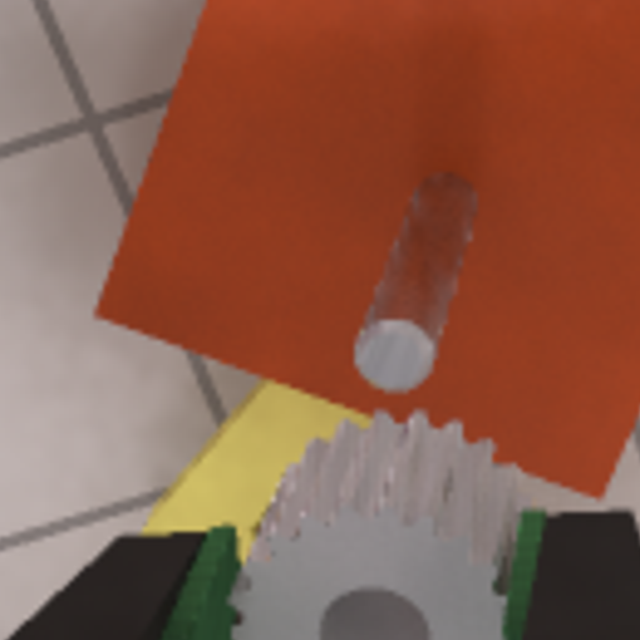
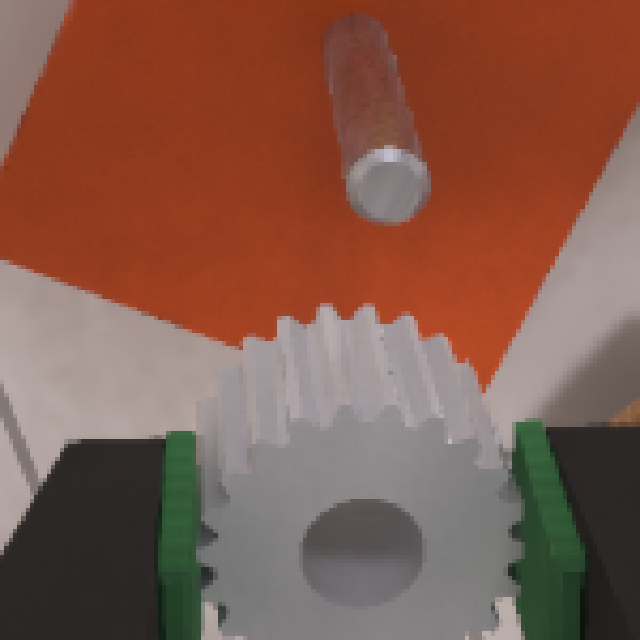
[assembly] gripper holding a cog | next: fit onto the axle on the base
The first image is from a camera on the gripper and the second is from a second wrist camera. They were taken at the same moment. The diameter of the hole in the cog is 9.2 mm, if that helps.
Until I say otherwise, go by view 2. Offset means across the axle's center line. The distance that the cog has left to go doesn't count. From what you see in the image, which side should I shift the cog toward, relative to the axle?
The right

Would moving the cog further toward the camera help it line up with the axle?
Yes

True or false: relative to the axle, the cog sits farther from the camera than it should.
True

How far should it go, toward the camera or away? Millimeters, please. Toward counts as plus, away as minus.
+2 mm
